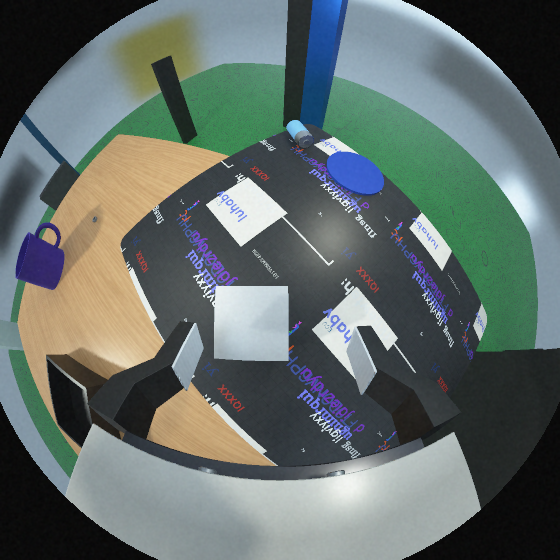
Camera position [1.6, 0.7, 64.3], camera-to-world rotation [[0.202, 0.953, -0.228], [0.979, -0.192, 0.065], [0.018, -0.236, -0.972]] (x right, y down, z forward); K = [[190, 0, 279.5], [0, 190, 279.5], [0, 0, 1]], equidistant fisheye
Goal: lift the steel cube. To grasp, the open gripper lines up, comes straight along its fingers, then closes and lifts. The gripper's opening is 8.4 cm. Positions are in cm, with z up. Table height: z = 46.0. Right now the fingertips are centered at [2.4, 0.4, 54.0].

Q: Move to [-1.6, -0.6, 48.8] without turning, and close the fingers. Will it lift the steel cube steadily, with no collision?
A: Yes

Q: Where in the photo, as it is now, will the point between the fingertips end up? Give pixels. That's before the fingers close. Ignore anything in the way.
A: [253, 290]
